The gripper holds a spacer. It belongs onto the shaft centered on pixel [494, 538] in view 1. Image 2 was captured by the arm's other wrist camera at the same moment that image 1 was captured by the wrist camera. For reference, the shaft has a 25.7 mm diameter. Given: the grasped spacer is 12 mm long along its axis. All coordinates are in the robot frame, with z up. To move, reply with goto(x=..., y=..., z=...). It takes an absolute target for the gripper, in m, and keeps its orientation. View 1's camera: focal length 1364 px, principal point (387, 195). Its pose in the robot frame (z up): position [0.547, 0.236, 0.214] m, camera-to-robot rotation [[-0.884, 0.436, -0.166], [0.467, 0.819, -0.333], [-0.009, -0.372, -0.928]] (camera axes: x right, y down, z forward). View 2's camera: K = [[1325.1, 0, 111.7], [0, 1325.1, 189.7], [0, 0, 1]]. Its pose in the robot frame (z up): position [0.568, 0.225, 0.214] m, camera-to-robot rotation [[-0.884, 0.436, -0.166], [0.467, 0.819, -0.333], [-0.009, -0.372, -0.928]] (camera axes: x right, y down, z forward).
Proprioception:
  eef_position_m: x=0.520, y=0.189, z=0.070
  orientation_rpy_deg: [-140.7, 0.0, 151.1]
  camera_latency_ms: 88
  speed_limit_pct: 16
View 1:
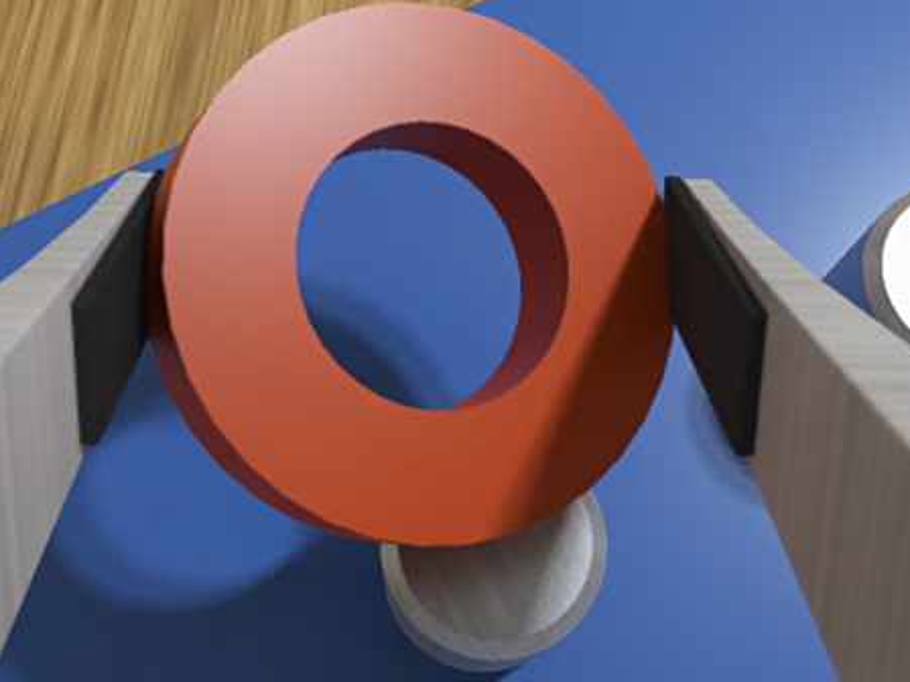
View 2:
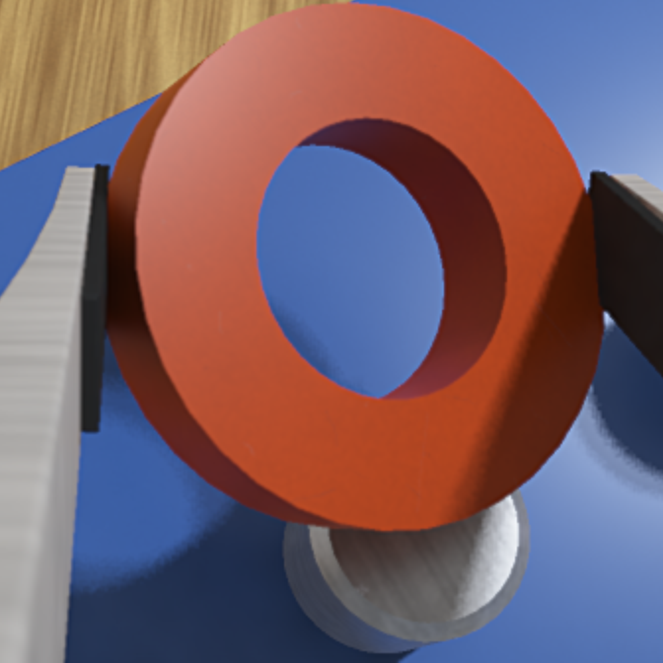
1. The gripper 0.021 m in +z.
goto(x=0.520, y=0.189, z=0.091)
